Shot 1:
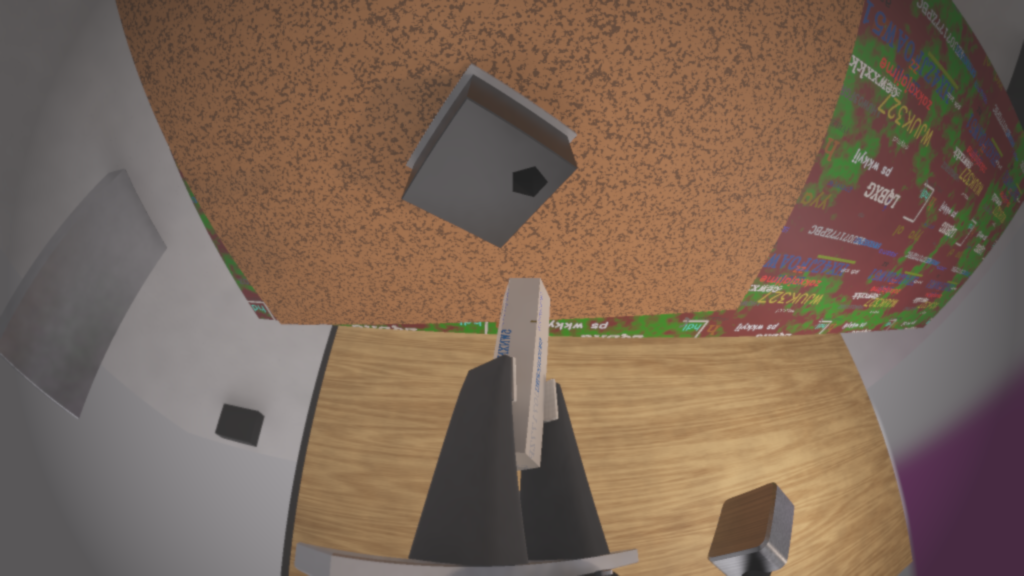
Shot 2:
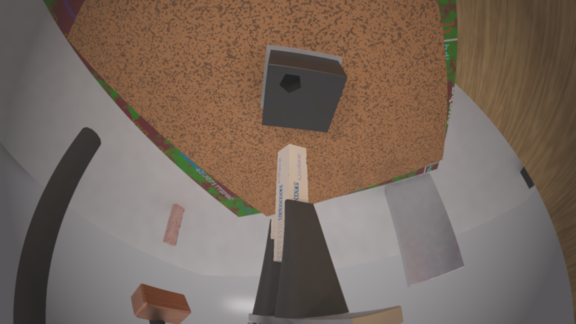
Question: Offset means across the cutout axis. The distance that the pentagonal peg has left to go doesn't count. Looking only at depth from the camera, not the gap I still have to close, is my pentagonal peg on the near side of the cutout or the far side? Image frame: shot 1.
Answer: It's on the near side.

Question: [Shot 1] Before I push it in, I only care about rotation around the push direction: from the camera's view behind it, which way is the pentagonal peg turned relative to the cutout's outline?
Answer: Clockwise

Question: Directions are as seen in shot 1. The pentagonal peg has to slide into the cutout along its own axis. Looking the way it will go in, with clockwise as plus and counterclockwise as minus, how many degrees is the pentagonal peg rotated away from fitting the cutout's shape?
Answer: +13°

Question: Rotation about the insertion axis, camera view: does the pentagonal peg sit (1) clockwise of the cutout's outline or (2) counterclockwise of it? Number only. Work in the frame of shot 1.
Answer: 1

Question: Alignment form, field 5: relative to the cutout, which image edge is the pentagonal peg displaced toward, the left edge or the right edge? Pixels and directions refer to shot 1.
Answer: Left edge

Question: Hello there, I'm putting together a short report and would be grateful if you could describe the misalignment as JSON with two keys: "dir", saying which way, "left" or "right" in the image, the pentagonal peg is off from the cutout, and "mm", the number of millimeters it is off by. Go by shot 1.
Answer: {"dir": "left", "mm": 5.1}

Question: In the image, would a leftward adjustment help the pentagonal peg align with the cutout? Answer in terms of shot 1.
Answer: No

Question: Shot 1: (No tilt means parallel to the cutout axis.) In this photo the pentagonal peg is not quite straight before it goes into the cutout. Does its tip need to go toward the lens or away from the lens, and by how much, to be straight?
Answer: Toward the lens, 6°

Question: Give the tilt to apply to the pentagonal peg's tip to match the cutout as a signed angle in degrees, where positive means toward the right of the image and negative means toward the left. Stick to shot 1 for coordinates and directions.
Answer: -6°

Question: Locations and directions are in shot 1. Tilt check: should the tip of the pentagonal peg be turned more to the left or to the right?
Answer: left

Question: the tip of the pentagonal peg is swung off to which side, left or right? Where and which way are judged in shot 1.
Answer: right
